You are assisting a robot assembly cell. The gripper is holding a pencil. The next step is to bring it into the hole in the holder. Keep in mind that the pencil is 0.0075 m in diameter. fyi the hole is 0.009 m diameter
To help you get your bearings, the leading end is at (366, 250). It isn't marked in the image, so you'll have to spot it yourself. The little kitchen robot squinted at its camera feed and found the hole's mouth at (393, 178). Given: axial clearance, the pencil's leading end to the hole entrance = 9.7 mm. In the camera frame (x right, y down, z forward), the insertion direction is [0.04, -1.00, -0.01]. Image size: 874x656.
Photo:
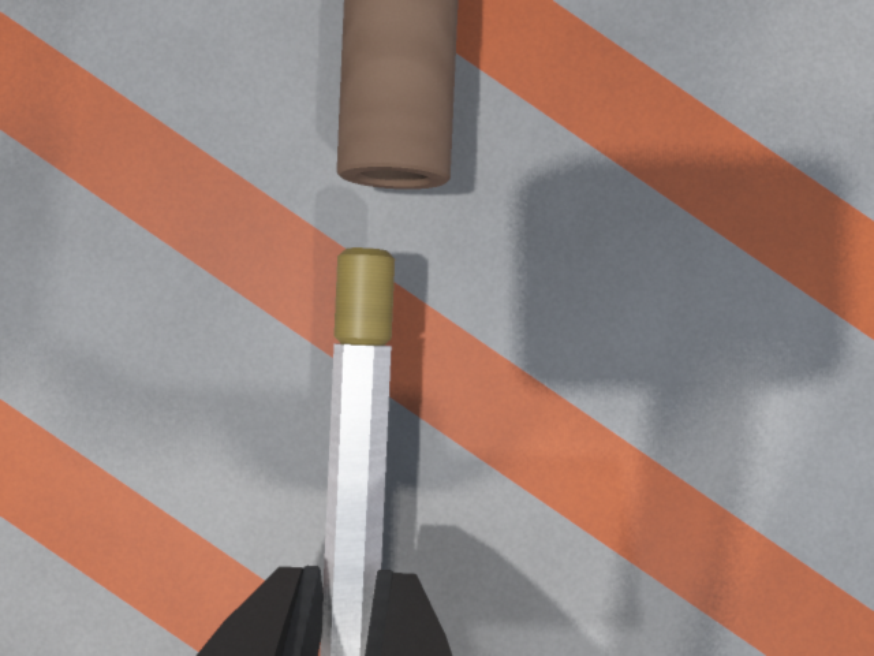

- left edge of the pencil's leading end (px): (345, 248)
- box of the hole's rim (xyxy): [359, 171, 427, 185]
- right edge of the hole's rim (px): (427, 180)
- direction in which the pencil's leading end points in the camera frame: [0.05, -1.00, -0.01]
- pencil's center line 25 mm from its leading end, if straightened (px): (358, 441)
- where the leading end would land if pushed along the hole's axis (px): (369, 175)
